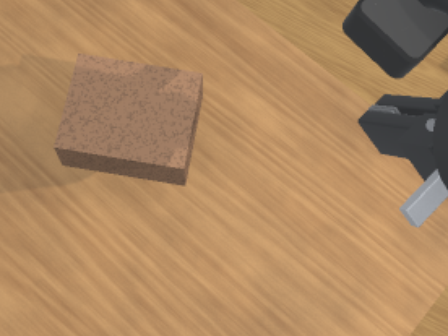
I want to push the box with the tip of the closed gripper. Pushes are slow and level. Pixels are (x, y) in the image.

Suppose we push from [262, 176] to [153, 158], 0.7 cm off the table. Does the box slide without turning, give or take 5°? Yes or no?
No

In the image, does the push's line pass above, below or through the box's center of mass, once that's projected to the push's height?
Below it

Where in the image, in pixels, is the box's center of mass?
[132, 119]

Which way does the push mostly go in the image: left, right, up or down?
left
